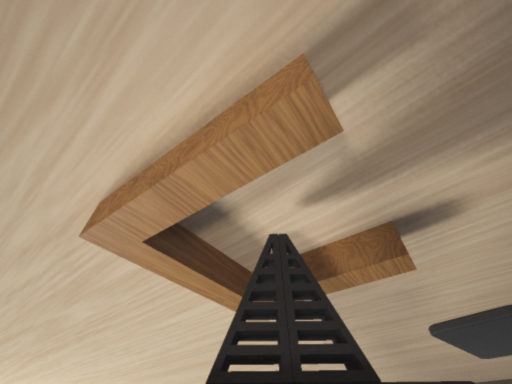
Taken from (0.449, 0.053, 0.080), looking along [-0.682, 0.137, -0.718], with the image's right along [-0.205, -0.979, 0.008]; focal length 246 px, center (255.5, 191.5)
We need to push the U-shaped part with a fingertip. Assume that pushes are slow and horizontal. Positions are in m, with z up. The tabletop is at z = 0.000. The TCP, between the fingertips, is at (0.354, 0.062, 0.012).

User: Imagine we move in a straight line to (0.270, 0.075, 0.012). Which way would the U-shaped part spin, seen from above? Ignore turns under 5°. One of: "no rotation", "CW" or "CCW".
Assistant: CW

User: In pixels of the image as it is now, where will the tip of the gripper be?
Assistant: (276, 307)

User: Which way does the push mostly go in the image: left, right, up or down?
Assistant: down

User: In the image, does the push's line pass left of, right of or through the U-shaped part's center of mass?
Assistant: Right of it
